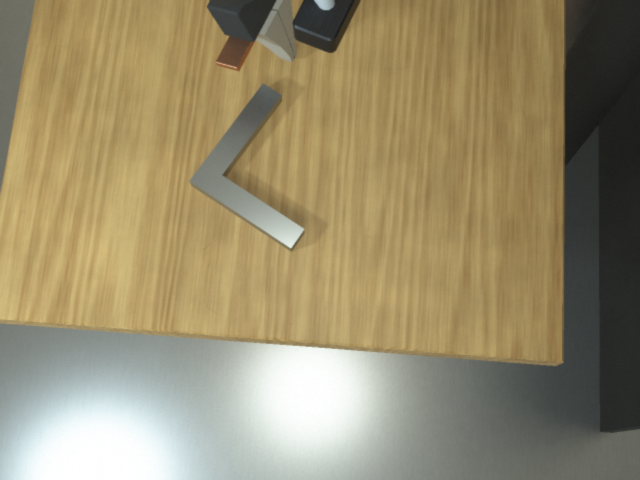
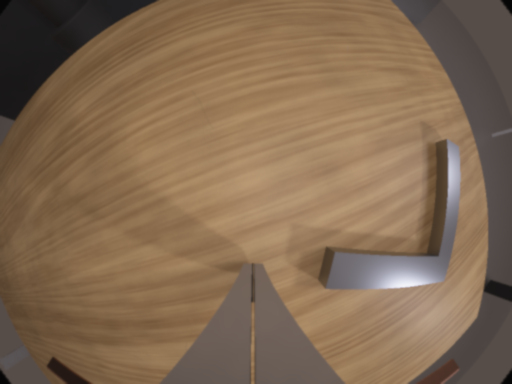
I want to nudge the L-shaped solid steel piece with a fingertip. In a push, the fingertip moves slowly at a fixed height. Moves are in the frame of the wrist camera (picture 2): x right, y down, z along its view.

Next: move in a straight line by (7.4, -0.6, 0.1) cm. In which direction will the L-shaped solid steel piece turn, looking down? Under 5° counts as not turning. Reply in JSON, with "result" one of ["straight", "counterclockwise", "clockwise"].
{"result": "straight"}

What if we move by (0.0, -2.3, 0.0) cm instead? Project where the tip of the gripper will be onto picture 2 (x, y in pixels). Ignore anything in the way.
(253, 230)

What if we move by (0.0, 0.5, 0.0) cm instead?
(253, 278)

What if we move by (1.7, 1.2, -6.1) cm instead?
(308, 374)
